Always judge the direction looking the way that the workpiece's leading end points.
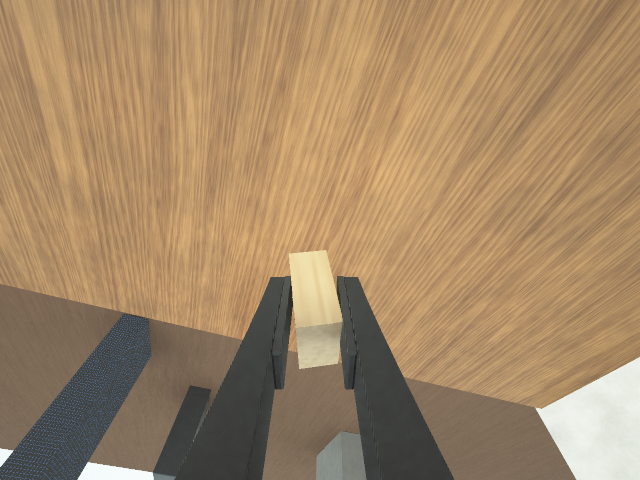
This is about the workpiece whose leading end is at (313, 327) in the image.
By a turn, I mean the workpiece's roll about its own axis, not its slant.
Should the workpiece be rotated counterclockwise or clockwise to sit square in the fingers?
Clockwise
